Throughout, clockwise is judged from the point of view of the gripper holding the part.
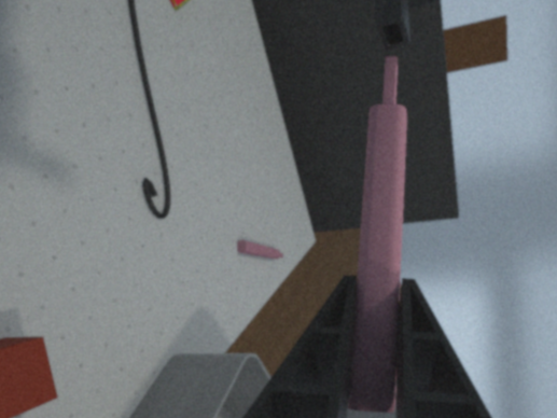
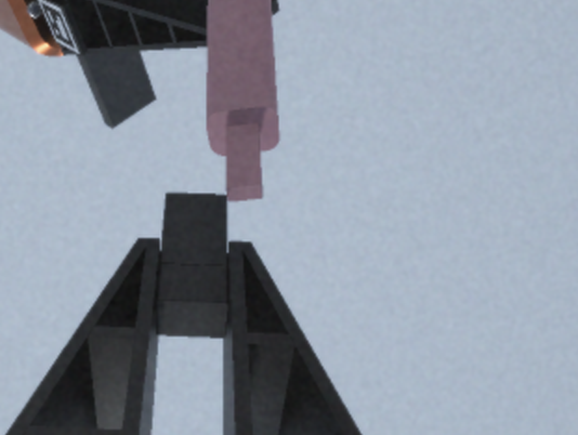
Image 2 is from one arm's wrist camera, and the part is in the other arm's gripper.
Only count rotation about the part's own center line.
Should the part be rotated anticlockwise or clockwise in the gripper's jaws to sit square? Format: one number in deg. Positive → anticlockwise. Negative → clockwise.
-5
